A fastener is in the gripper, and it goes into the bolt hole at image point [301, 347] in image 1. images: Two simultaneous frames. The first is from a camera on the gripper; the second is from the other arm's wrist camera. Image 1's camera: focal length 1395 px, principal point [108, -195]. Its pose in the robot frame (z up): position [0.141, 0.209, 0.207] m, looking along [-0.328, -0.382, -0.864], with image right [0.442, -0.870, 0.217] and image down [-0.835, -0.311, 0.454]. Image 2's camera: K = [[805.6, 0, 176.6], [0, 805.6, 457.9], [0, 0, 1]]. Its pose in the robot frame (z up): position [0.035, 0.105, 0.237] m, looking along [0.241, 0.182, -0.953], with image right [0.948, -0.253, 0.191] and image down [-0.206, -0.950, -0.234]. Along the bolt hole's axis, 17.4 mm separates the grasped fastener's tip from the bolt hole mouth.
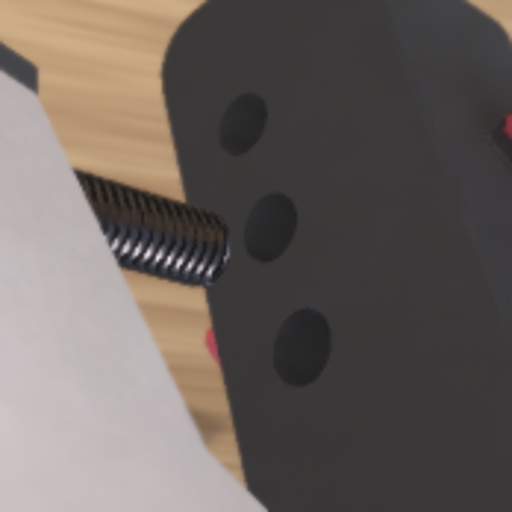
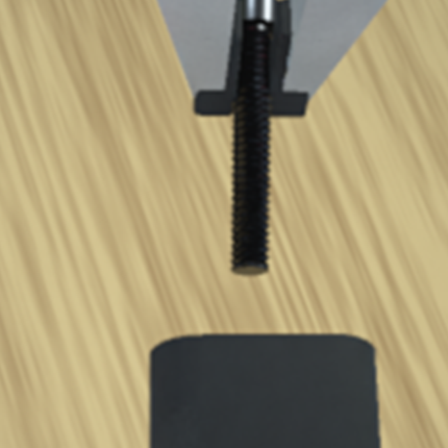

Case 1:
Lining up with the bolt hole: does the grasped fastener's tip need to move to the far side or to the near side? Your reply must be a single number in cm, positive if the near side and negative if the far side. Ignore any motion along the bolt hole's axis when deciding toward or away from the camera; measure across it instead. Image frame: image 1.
-0.36
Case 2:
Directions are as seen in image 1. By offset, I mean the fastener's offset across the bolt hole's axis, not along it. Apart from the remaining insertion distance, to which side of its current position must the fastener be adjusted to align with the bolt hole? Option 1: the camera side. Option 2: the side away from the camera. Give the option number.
2
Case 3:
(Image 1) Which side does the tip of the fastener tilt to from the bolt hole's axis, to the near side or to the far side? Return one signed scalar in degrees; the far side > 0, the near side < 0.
8.0
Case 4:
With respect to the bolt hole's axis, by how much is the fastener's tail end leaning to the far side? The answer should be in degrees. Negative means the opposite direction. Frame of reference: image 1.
-8.0
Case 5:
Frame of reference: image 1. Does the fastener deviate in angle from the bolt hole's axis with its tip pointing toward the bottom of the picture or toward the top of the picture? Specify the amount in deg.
Up, 5.8°
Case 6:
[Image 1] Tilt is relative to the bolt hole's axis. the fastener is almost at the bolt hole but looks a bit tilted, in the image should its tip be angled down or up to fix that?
its tip should be angled down.
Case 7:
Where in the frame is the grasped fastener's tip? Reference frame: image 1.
[203, 249]
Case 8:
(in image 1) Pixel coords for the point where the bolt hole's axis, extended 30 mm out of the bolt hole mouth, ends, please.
[36, 231]
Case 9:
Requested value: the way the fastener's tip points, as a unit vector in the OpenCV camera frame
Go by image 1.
[0.68, 0.38, 0.63]
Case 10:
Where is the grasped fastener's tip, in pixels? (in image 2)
[249, 271]
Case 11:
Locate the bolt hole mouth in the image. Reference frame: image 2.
[216, 383]
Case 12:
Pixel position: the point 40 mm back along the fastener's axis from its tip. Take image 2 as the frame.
[253, 7]
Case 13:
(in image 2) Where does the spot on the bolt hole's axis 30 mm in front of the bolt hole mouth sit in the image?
[213, 193]
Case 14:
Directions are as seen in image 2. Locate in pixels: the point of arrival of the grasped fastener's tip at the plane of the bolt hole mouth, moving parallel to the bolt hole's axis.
[253, 383]
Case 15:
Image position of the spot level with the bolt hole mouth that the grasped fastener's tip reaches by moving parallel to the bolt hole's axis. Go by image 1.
[347, 315]
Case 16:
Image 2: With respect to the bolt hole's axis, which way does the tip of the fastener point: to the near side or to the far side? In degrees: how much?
Far side, 9.7°
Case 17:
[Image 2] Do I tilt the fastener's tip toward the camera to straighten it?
Yes.
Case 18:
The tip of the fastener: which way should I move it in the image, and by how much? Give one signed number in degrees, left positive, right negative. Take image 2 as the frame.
-2.1°
